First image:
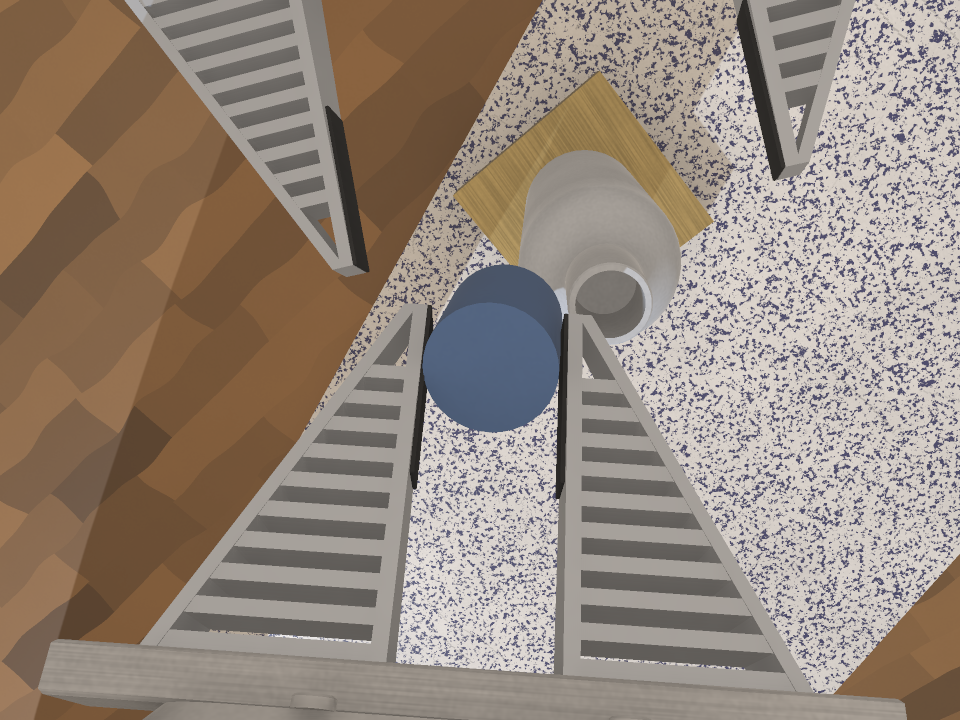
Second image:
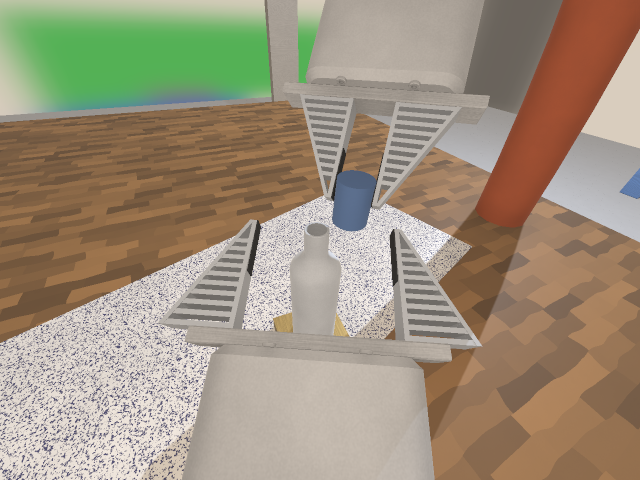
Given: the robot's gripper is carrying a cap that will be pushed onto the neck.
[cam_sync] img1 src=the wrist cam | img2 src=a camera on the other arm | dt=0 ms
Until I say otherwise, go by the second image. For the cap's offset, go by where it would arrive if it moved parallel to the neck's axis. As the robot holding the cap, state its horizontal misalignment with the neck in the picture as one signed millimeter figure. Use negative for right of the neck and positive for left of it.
-18 mm
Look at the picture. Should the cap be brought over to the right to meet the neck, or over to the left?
left
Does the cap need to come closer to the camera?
No.
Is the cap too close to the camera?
Yes.
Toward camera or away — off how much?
3 mm toward the camera.
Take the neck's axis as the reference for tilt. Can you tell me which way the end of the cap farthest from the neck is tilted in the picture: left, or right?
Right
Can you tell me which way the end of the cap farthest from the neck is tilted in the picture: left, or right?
Right
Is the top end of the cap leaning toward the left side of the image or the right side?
Right side
